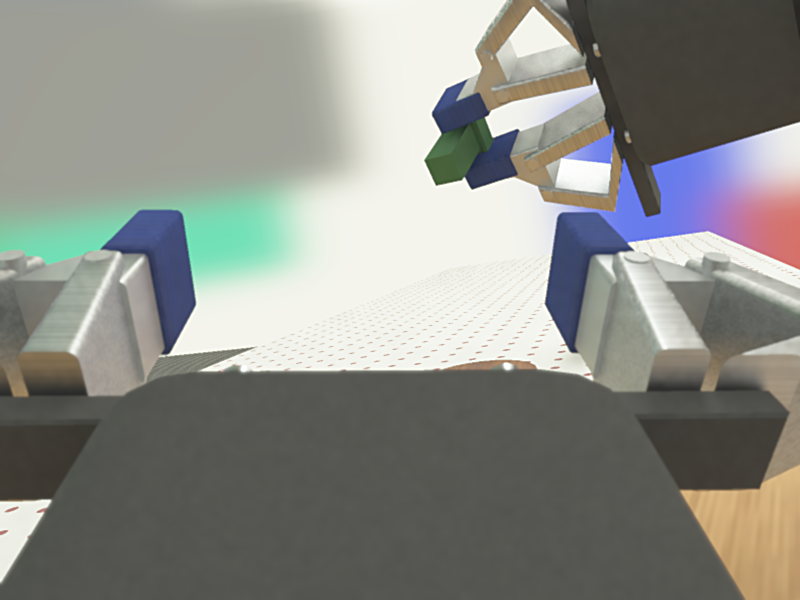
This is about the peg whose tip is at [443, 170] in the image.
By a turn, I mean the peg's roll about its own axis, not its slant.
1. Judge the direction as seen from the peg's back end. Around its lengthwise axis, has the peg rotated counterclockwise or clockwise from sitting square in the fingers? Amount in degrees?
4.6° counterclockwise
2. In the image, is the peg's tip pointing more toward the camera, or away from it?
Toward
